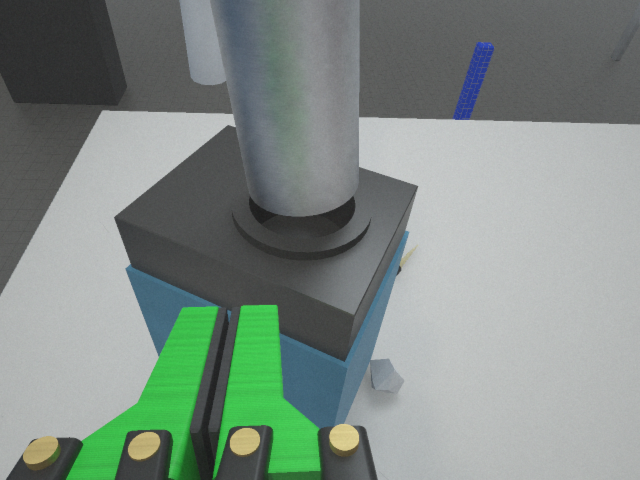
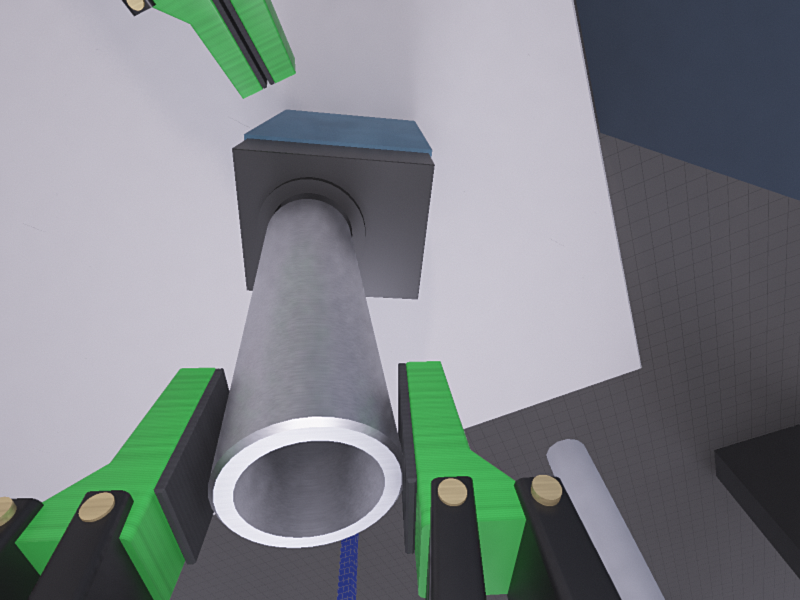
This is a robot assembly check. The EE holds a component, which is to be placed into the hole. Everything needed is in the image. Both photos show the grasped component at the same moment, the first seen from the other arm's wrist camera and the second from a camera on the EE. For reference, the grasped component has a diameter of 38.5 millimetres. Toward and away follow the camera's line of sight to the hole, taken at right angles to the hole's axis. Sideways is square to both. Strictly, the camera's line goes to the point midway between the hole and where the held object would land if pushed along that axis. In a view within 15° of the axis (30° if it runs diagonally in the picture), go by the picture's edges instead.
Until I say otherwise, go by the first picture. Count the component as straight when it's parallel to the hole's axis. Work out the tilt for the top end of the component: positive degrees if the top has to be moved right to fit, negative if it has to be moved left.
+7°
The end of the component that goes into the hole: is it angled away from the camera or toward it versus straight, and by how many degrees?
Toward the camera, 3°
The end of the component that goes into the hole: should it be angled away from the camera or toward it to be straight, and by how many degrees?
Away from the camera, 3°
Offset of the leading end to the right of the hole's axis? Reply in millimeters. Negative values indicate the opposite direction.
0.0
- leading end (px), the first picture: (303, 181)
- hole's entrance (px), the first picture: (302, 200)
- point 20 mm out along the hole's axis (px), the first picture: (305, 154)
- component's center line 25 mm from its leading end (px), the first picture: (297, 115)
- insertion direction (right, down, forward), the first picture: [-0.07, 0.70, 0.71]
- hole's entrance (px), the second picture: (311, 233)
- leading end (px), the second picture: (309, 239)
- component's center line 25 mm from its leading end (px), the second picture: (309, 262)
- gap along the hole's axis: 8.7 mm
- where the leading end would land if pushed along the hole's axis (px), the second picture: (311, 233)
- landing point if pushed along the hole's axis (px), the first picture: (302, 200)
